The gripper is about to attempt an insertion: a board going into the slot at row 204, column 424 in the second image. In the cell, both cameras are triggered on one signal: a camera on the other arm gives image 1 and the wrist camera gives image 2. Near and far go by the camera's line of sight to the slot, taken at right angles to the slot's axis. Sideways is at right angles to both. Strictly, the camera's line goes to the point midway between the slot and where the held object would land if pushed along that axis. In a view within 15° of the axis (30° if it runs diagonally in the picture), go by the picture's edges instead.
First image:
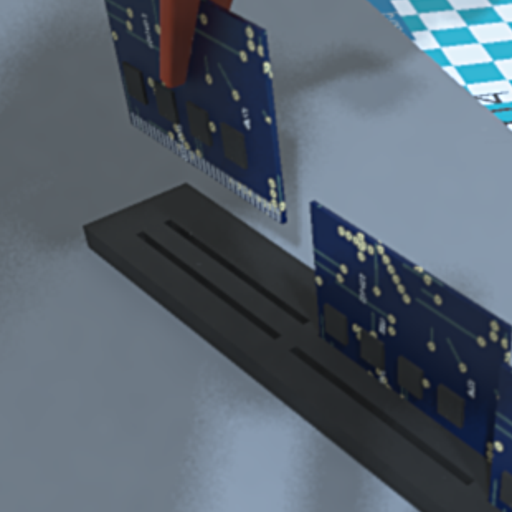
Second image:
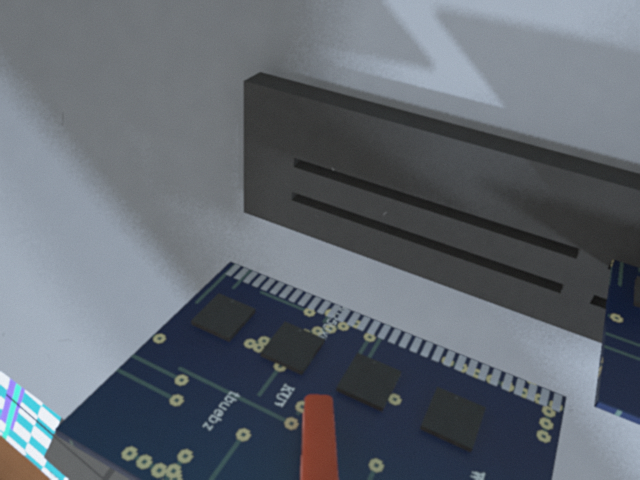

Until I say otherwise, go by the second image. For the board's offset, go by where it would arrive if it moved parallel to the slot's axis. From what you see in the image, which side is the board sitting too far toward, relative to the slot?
The right
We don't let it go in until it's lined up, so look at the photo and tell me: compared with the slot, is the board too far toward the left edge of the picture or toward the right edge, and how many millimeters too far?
Toward the right edge, 5.6 mm
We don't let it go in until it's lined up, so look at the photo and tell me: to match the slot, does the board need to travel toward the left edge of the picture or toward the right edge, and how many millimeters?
Toward the left edge, 5.6 mm
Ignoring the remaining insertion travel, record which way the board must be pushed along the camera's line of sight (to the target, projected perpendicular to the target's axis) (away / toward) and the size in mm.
Toward, 5.0 mm
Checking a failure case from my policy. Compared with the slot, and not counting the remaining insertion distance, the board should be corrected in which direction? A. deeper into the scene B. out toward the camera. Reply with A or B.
B
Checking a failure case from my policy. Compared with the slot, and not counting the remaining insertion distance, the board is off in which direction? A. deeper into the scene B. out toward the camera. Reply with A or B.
A
